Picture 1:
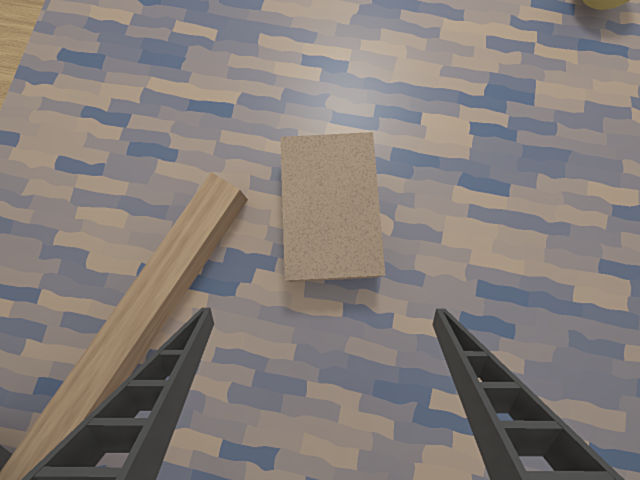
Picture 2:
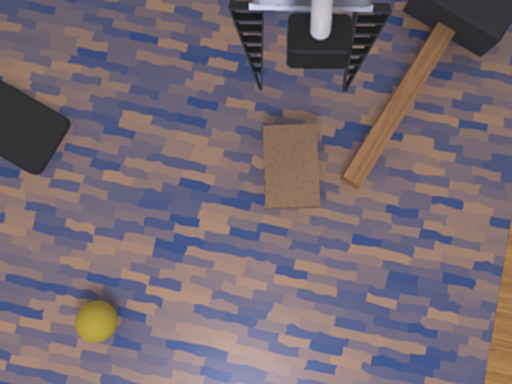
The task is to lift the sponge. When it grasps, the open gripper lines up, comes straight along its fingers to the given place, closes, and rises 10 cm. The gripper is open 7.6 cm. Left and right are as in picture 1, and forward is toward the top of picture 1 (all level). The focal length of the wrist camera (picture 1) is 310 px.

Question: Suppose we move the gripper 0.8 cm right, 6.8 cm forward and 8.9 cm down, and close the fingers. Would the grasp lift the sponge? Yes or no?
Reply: Yes

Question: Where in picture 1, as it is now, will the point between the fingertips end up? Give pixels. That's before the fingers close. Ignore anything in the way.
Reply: (335, 201)

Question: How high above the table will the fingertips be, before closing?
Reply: 0.9 cm

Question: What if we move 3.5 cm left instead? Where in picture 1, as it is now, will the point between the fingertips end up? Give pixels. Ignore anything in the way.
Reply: (220, 316)

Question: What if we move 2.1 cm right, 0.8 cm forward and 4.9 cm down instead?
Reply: (363, 293)
